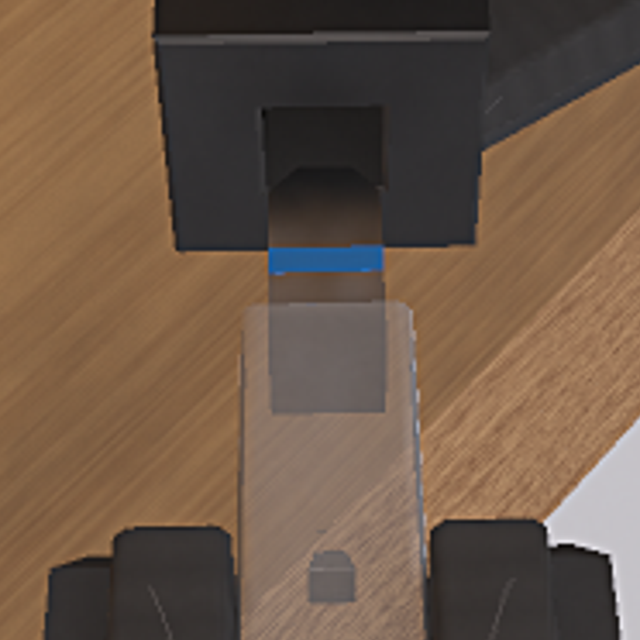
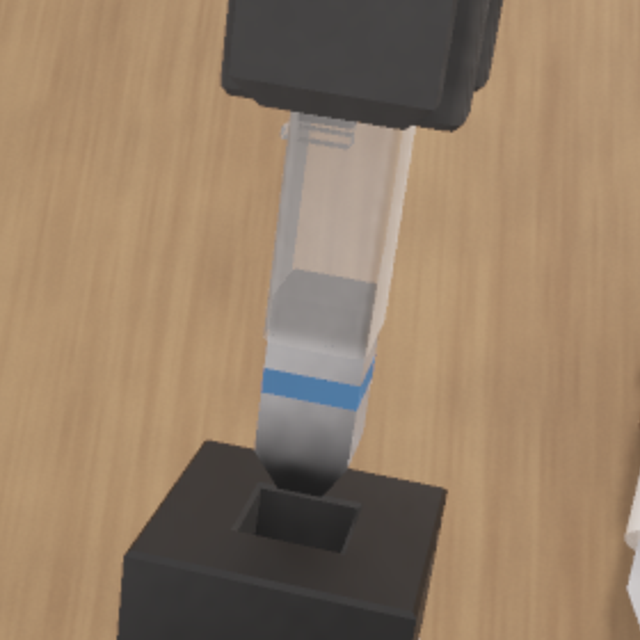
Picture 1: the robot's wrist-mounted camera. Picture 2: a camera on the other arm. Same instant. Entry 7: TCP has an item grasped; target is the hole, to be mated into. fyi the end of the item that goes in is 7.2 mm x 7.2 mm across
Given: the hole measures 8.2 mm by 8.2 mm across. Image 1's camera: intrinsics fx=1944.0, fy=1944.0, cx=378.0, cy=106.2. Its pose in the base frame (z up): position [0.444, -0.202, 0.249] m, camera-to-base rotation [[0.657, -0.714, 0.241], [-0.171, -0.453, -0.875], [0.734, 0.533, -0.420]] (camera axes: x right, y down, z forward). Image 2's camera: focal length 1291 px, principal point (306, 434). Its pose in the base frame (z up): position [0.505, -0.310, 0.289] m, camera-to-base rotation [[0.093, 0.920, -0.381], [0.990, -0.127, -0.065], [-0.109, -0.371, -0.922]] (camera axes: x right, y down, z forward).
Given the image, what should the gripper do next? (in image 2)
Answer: It's lined up and straight, so guide it straight in.
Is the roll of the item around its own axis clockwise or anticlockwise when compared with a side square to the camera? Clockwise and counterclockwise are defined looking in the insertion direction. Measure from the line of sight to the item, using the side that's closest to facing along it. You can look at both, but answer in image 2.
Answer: clockwise
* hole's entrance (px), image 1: (324, 151)
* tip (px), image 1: (324, 184)
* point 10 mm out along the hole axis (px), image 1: (326, 266)
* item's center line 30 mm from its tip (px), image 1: (331, 585)
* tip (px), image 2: (304, 483)
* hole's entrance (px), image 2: (299, 516)
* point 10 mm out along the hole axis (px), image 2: (315, 400)
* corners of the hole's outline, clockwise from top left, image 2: (261, 484), (358, 504), (340, 550), (236, 528)
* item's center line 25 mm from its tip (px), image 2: (348, 167)
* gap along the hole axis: 3 mm
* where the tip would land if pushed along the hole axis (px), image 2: (299, 516)
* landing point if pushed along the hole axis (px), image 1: (324, 151)
